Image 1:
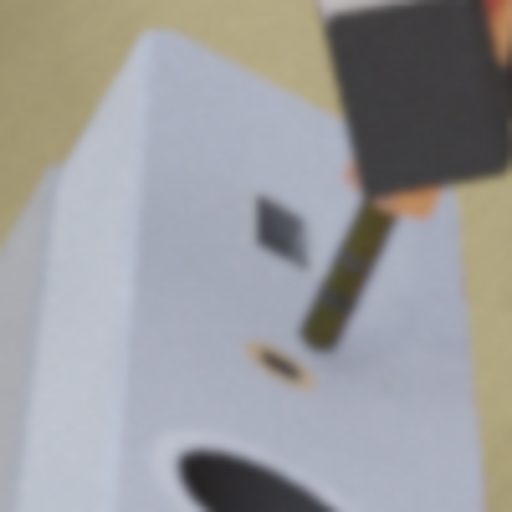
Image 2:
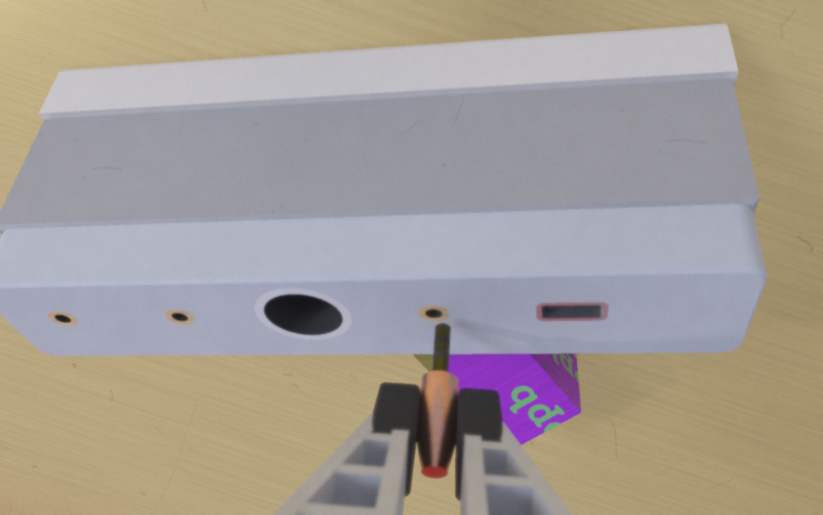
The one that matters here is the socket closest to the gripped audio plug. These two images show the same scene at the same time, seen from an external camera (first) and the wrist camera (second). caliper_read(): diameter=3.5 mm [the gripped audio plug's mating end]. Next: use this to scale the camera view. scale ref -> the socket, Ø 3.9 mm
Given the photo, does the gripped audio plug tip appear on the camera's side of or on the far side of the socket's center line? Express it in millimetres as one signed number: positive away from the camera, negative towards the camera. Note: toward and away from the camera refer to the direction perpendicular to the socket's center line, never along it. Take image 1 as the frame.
2.2

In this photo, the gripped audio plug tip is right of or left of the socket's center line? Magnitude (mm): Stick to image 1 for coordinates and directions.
right, 1.4 mm

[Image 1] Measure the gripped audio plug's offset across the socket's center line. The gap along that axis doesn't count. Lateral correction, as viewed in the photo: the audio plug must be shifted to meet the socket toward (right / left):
Left
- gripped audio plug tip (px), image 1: (314, 345)
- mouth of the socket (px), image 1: (281, 366)
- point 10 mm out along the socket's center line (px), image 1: (343, 263)
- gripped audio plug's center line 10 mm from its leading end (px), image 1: (366, 237)
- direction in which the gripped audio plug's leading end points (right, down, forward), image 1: [-0.41, 0.88, 0.23]
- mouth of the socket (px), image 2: (433, 313)
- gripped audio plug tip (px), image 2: (443, 326)
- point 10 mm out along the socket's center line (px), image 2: (431, 354)
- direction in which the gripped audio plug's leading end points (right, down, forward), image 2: [0.07, -0.75, 0.65]
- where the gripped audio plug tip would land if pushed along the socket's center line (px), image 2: (443, 317)
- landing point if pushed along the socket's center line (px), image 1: (301, 367)
